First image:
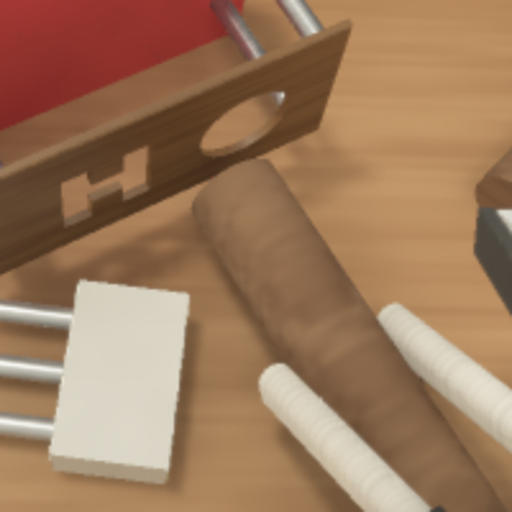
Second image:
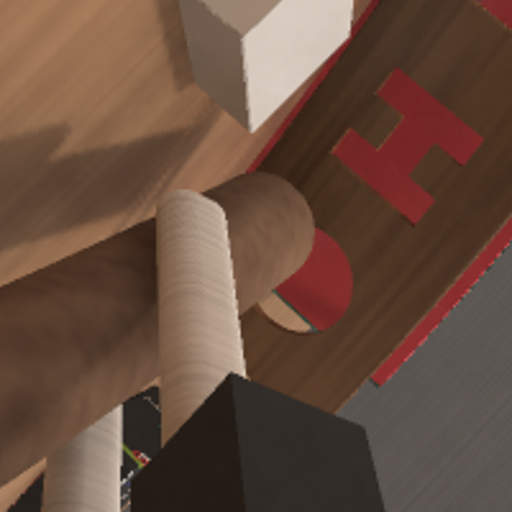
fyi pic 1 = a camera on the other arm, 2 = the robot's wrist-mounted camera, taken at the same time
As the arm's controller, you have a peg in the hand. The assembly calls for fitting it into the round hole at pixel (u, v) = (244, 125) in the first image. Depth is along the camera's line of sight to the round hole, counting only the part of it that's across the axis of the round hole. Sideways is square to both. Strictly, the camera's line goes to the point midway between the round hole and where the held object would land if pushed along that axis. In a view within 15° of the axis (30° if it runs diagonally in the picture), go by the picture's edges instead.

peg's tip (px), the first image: (232, 189)
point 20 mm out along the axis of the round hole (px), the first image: (293, 201)
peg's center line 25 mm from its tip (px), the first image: (293, 283)
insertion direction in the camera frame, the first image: [-0.48, -0.79, 0.38]
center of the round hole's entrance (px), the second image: (297, 279)
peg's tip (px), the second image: (260, 227)
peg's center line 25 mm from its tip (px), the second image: (199, 265)
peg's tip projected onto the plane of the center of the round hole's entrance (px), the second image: (278, 219)
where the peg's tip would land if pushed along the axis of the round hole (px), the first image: (214, 160)

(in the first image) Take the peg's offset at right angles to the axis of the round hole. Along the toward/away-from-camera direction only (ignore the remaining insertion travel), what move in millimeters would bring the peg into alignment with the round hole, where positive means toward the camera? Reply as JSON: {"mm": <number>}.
{"mm": 7.1}

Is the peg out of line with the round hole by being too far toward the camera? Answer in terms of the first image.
No

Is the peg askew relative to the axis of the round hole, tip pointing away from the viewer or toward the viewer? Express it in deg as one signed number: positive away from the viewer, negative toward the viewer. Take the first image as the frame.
4

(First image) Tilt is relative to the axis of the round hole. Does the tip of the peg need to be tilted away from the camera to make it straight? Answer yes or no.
no

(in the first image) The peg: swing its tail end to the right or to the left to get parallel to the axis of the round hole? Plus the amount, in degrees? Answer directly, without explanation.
1° left

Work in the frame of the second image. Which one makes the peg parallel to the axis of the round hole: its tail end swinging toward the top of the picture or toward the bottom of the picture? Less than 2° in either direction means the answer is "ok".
up

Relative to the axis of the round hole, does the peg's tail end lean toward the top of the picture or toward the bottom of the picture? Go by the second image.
down
